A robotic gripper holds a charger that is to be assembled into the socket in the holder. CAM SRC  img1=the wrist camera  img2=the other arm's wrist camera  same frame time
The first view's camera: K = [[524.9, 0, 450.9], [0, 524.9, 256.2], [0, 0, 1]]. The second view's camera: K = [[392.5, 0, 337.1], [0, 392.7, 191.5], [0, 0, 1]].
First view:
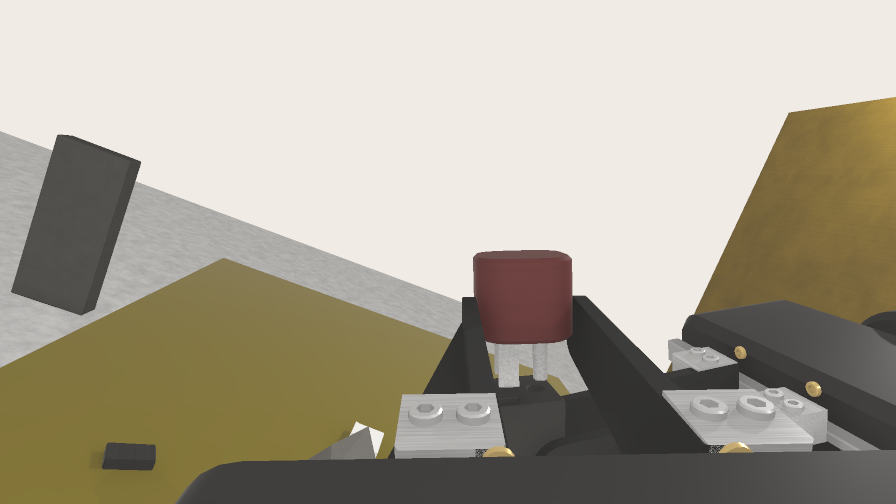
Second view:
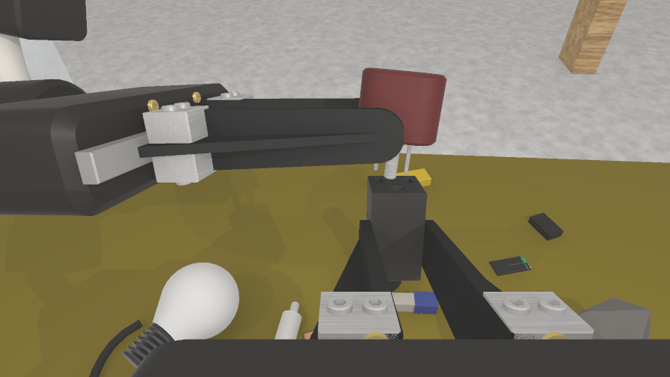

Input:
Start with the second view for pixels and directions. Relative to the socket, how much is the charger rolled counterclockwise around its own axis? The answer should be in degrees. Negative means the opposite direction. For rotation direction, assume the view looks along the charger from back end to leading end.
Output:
-9
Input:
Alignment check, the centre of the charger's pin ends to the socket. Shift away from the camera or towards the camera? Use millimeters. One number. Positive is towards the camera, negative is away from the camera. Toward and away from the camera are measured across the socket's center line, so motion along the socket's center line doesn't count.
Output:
-0.9
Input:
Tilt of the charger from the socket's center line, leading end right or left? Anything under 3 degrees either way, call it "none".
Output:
Left
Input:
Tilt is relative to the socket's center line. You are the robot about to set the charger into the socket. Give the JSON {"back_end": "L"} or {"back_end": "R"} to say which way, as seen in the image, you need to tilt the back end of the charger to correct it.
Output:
{"back_end": "L"}
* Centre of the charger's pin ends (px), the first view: [522, 379]
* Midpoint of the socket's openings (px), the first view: [518, 389]
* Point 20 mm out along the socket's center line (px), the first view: [518, 331]
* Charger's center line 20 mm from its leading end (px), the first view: [521, 319]
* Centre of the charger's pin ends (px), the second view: [390, 174]
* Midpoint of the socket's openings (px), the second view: [395, 183]
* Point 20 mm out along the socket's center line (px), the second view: [397, 136]
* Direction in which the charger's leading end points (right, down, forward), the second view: [-0.09, 0.94, 0.33]
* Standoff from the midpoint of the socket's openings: 4.4 mm
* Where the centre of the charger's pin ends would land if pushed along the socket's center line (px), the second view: [389, 184]
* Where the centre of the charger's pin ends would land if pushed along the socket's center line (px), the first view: [522, 392]
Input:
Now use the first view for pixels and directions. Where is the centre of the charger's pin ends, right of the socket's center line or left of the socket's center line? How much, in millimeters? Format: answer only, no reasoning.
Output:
1.2 mm right
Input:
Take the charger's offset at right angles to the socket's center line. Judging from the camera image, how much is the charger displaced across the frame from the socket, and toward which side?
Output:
1.2 mm toward the right
